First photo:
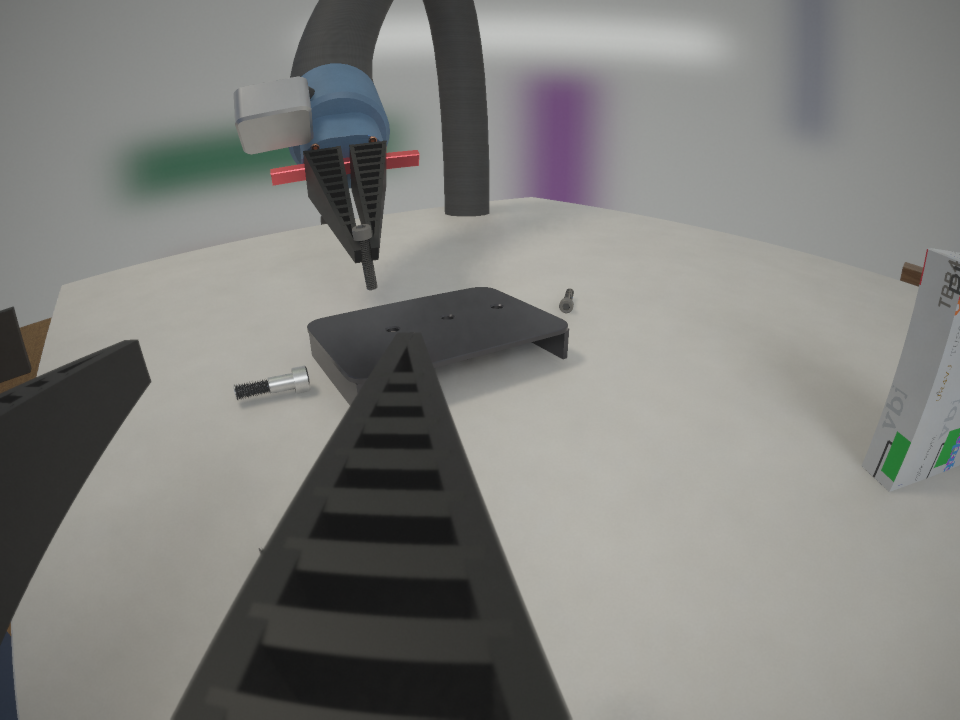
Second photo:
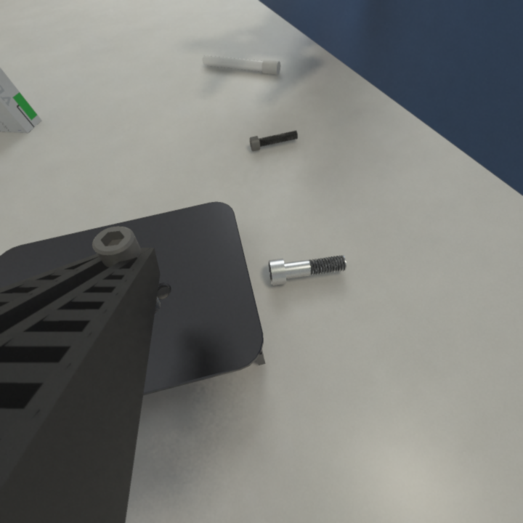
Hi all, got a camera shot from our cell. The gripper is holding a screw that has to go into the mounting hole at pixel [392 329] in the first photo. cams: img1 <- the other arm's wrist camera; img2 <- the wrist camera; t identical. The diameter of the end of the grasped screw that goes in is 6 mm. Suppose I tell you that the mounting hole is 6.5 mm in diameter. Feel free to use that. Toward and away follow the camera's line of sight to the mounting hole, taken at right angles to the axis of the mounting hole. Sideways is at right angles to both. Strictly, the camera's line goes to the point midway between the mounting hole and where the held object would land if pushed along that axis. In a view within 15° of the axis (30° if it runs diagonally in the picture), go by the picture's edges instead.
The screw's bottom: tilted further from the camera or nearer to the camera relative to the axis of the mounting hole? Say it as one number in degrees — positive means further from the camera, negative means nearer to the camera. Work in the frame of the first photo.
7

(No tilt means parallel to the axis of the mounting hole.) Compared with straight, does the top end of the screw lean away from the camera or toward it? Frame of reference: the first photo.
toward

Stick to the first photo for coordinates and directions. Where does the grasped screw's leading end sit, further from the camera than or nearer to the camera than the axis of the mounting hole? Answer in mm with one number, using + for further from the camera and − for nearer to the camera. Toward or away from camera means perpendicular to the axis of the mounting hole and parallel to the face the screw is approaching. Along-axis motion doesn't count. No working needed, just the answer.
13.8

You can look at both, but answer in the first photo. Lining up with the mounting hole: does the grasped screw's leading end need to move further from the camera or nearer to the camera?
nearer

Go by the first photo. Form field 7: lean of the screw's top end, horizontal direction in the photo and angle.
Left, 6°

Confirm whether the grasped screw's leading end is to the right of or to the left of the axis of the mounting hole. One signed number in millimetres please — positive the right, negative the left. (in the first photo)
-8.9

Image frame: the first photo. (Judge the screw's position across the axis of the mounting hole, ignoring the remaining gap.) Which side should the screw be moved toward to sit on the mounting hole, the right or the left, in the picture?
right
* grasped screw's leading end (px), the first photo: [372, 288]
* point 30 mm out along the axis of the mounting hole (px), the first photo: [389, 270]
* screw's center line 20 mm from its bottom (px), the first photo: [365, 251]
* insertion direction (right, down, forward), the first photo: [0.00, 0.91, 0.42]
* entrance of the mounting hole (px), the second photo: [161, 291]
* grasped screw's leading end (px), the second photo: [151, 307]
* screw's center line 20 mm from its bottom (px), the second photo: [131, 271]
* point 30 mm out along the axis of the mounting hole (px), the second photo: [125, 250]
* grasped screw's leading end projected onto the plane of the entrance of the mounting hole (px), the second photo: [171, 325]
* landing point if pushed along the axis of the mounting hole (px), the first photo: [374, 320]
